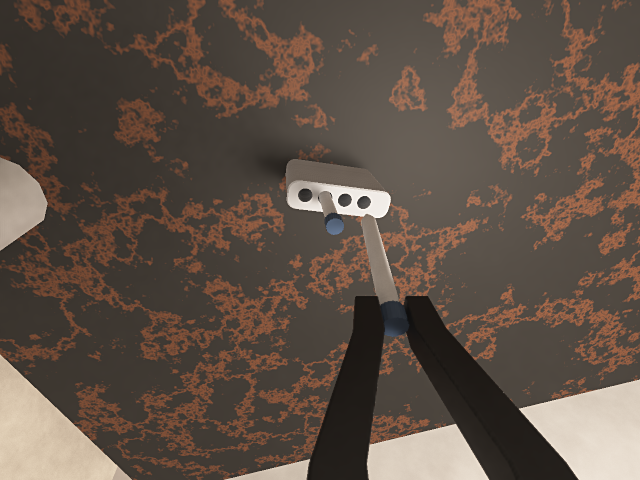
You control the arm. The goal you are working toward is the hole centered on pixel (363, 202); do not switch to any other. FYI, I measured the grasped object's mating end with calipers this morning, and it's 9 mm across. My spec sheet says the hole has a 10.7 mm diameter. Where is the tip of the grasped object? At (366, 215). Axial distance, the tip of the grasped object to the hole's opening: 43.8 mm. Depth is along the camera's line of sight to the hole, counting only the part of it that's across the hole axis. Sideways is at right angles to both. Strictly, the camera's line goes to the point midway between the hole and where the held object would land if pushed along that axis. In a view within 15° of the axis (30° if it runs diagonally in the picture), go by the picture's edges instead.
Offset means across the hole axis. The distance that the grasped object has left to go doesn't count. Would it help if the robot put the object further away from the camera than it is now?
Yes
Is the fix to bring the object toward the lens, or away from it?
Away from the lens, 13 mm.
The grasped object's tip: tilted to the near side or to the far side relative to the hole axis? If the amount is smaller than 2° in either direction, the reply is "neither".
neither
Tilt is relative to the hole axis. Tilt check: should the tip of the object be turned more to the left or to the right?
left
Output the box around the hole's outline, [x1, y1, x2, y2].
[357, 195, 370, 209]
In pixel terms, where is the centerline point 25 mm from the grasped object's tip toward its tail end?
(372, 237)
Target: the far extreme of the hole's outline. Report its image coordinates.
(367, 207)
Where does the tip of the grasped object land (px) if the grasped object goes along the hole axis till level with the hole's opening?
(352, 191)
